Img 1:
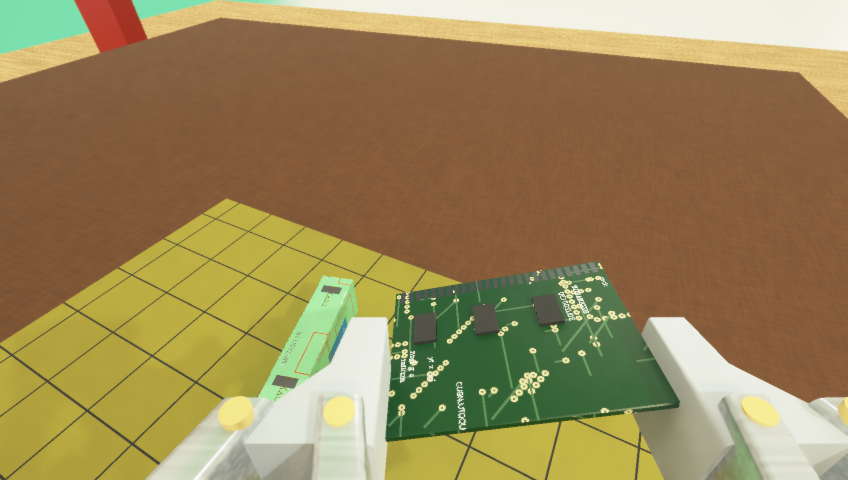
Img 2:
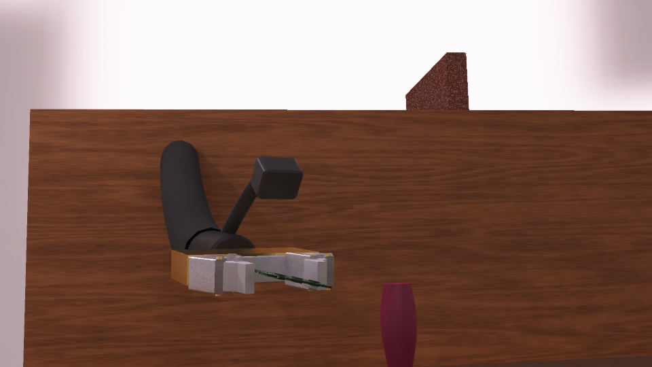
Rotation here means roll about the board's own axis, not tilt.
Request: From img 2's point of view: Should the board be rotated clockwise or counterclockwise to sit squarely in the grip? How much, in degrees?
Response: 12° counterclockwise
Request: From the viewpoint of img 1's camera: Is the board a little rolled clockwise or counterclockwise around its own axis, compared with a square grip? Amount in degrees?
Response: 12° counterclockwise
